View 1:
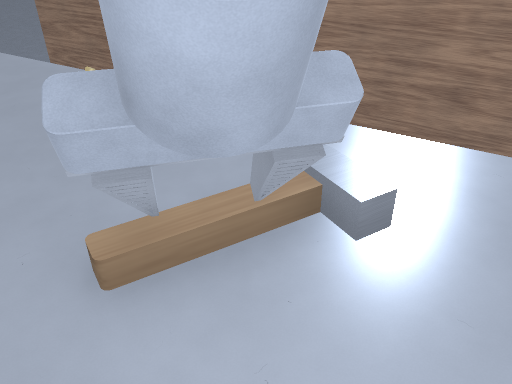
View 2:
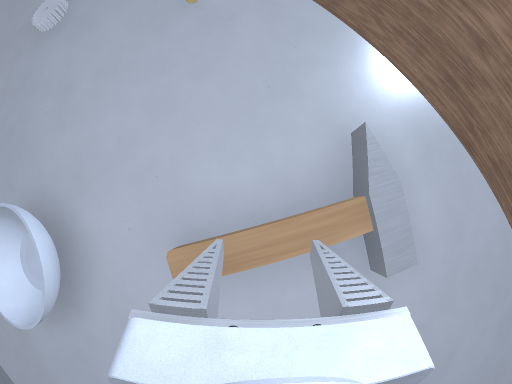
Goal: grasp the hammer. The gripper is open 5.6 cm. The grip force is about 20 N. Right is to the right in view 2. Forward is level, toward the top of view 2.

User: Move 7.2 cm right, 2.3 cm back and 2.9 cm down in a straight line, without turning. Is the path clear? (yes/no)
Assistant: no
